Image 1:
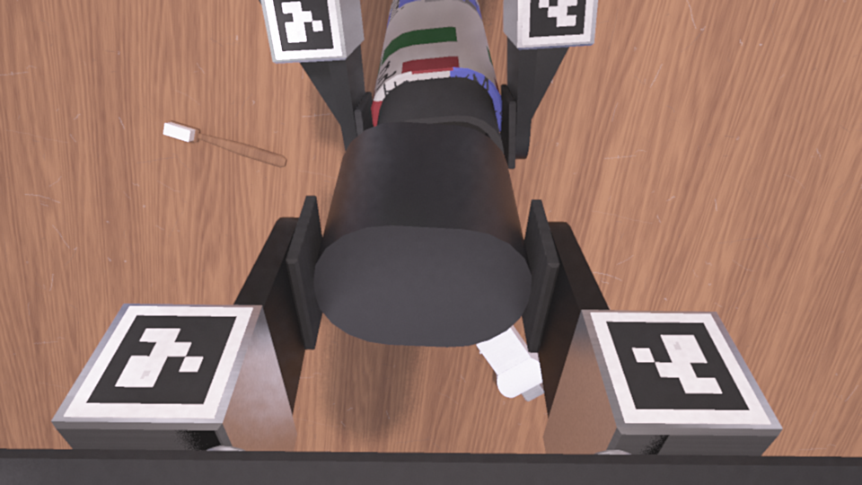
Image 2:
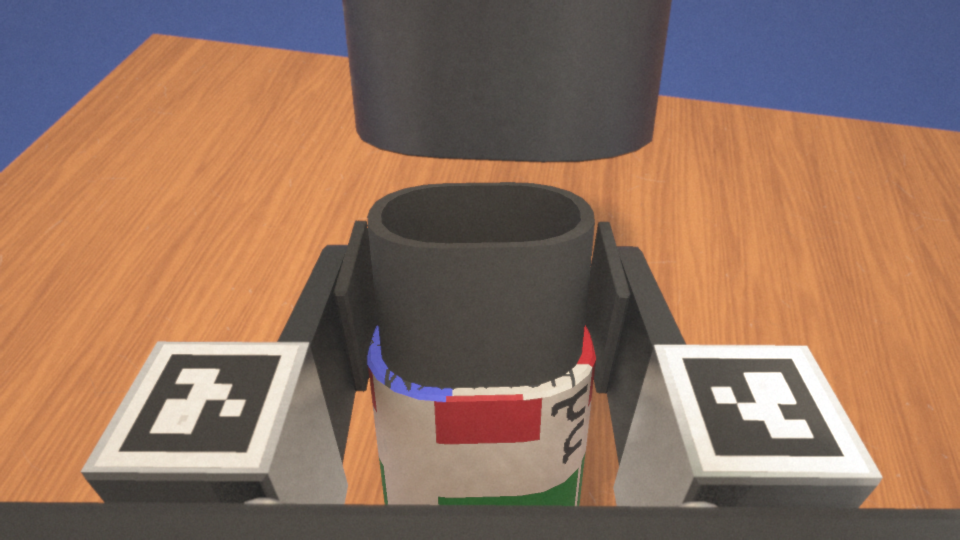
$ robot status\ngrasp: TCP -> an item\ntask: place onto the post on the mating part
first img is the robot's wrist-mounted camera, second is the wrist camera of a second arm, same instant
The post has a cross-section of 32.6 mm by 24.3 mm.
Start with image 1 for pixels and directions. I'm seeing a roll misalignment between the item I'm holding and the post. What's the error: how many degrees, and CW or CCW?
10° CW
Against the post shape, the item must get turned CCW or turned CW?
CCW
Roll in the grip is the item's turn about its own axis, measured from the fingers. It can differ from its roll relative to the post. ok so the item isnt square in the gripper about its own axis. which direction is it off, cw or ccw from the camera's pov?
cw
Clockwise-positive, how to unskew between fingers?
-3°
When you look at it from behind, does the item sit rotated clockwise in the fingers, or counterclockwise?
clockwise
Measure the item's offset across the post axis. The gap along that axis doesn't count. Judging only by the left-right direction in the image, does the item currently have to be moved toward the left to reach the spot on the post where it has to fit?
No
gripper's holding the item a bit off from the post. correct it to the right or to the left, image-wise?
to the right
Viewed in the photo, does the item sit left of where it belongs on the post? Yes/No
Yes
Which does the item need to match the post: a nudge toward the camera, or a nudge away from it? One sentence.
It needs a nudge away from the camera.
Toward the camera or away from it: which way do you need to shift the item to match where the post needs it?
Away
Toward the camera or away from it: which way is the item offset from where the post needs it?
Toward
